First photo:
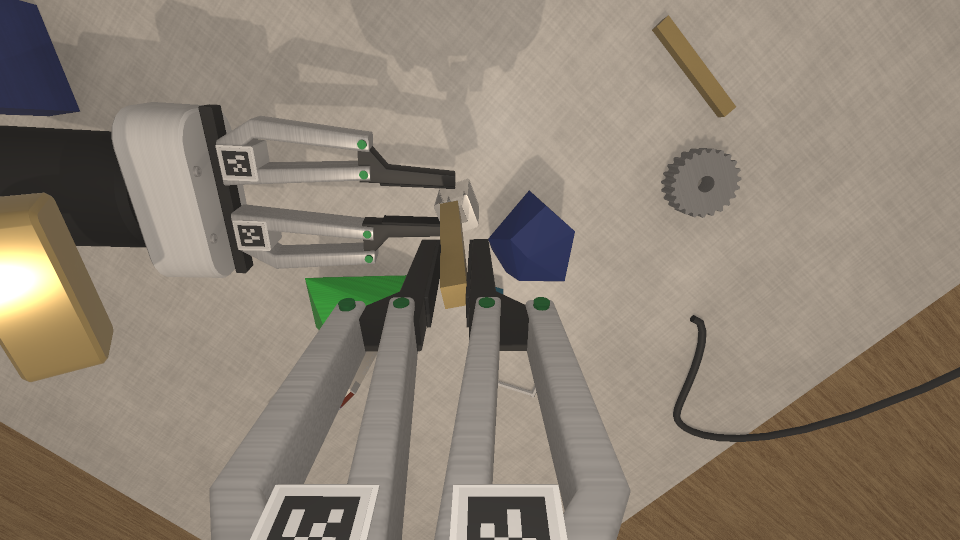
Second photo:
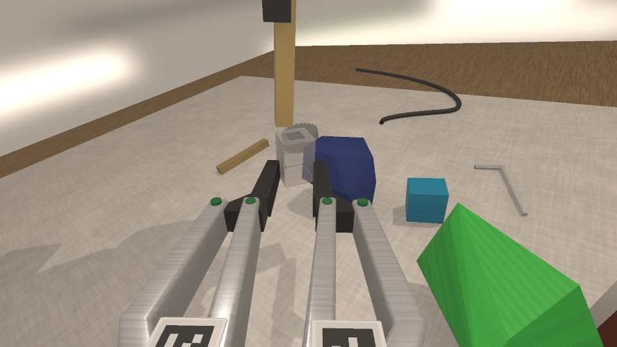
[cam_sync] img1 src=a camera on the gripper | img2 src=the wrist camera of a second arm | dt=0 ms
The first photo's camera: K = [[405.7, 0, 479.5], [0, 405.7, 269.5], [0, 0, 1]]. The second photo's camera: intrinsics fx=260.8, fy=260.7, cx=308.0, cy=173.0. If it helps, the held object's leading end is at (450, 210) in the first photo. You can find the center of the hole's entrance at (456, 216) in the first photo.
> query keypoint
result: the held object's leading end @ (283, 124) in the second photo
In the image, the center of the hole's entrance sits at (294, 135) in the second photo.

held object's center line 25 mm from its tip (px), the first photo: (451, 232)
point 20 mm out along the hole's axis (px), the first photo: (453, 232)
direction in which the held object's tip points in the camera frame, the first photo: [-0.09, -0.52, 0.85]
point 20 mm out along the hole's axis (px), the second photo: (294, 100)
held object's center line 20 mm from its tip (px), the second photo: (283, 86)
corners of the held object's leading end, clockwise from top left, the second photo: (274, 122), (290, 121), (293, 127), (276, 127)
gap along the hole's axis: 8 mm
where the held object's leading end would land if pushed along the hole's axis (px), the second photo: (284, 137)
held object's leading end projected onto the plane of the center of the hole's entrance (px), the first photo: (451, 204)
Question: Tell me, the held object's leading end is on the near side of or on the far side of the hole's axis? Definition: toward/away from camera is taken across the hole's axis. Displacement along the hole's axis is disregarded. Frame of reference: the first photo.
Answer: near side
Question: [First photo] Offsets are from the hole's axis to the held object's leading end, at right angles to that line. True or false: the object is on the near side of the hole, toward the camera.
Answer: True
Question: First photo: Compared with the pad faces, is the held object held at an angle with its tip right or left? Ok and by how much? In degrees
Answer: 5° left
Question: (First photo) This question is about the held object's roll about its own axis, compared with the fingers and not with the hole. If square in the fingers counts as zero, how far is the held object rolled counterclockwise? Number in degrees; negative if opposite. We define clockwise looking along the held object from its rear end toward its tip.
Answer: 8
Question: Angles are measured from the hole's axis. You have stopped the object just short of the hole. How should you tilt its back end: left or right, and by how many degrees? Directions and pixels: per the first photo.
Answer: Left, 6°
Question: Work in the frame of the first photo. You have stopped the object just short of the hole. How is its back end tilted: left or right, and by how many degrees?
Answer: Right, 6°
